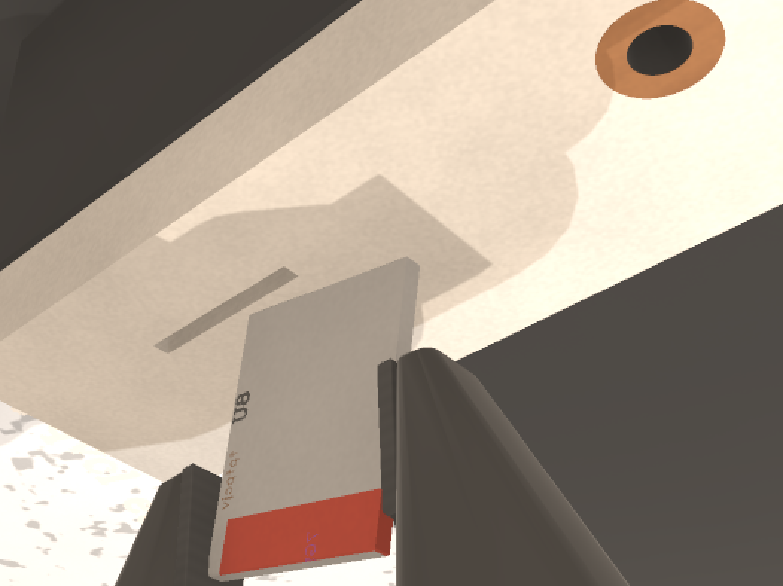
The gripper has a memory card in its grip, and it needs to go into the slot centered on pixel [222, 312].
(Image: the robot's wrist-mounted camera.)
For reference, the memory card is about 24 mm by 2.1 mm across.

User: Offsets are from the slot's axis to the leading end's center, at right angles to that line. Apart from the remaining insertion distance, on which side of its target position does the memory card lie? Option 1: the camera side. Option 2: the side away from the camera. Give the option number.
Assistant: 1
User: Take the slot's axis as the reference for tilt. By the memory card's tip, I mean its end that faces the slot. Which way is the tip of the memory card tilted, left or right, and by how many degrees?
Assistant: Right, 5 degrees
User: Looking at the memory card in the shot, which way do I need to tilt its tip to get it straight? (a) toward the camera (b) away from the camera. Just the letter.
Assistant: b
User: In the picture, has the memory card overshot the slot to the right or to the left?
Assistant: It has overshot to the right.
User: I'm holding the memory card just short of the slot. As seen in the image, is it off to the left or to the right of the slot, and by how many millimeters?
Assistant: To the right, 12.5 mm
